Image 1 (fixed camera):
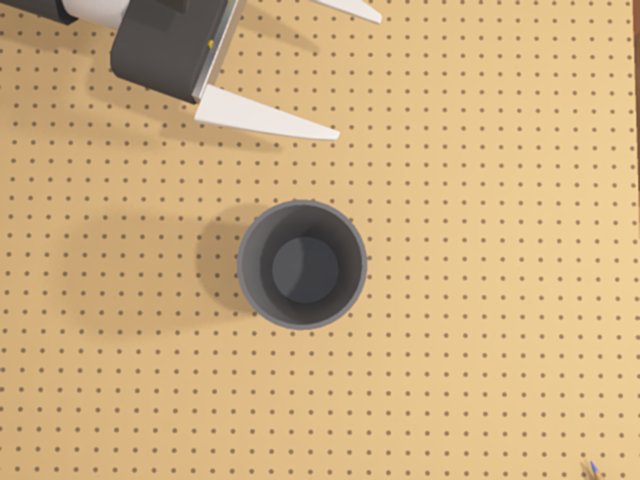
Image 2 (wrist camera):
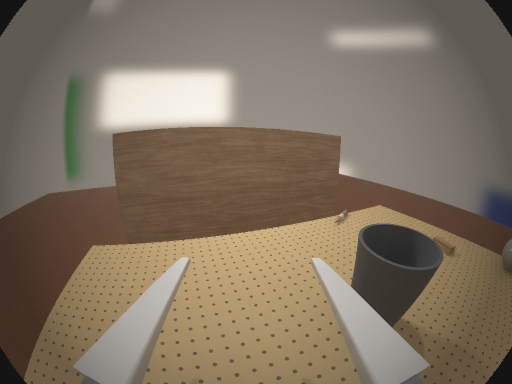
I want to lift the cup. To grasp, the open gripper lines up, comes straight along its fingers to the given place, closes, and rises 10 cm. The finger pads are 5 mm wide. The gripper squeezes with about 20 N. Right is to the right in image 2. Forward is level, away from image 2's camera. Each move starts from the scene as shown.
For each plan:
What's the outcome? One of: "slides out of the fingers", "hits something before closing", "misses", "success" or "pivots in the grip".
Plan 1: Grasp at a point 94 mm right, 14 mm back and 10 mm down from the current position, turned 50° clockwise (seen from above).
misses
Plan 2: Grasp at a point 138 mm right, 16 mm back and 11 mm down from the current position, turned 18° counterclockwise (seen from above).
slides out of the fingers
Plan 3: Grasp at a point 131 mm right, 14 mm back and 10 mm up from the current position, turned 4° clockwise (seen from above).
misses
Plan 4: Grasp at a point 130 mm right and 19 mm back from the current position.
slides out of the fingers
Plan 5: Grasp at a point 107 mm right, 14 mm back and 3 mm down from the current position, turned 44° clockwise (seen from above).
slides out of the fingers
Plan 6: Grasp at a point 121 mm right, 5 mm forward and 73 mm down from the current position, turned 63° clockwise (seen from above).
success
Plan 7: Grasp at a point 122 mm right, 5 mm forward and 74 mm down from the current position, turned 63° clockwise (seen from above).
success
